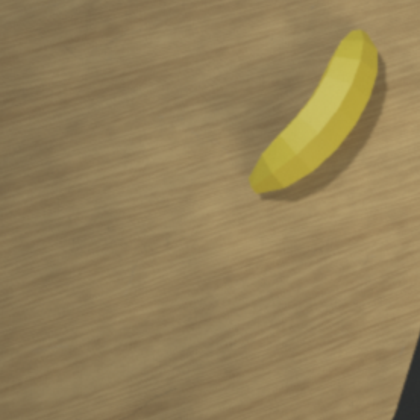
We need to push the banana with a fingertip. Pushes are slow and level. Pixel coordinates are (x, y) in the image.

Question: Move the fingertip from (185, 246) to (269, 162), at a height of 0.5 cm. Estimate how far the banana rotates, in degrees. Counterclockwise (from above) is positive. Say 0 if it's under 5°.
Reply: 0
